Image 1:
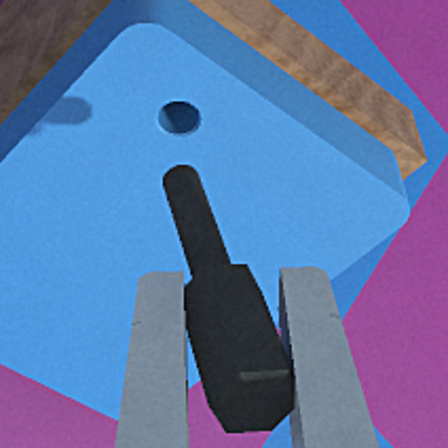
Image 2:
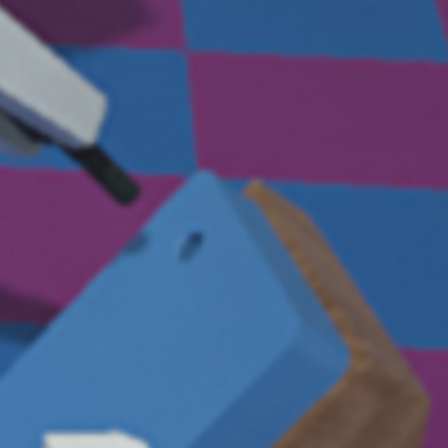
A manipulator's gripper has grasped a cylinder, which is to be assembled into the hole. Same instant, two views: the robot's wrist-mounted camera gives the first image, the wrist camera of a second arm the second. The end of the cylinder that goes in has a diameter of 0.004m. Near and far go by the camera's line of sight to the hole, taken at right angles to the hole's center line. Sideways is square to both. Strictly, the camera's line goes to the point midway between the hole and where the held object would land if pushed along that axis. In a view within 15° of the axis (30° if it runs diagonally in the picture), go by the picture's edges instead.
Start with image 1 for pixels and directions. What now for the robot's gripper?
Swing the cylinder's back end 11° left and 4° to the far side, pivoting on its tip. Move the cylinder 1.5 mm to the far side. Then slide it straight in.
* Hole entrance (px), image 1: (178, 119)
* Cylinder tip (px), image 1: (180, 178)
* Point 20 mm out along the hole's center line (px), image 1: (180, 234)
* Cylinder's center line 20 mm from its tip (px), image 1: (222, 302)
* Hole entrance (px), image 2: (189, 245)
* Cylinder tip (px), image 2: (130, 195)
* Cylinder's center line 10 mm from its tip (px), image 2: (90, 157)
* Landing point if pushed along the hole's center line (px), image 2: (192, 236)
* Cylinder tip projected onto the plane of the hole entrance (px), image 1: (178, 108)
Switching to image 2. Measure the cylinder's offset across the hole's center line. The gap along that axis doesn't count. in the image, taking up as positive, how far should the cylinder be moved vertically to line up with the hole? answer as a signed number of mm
-1.4 mm
